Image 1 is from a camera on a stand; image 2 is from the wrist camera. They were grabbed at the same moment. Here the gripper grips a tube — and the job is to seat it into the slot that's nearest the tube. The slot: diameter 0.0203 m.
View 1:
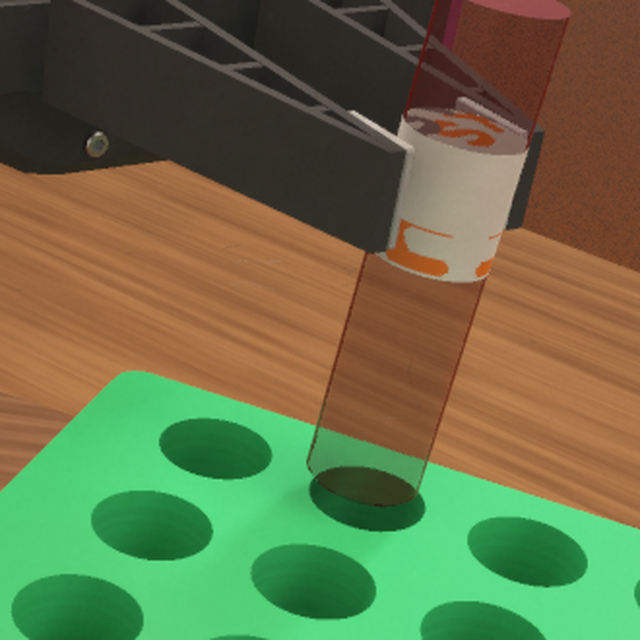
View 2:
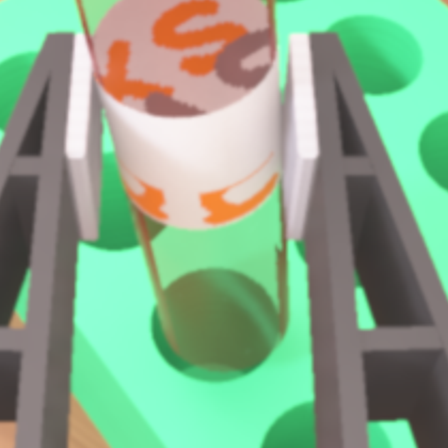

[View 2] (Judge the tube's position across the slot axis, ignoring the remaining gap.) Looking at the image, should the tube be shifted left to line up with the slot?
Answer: Yes

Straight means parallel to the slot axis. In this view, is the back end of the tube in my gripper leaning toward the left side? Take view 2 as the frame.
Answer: Yes

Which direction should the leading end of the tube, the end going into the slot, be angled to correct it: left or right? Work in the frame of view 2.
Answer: left
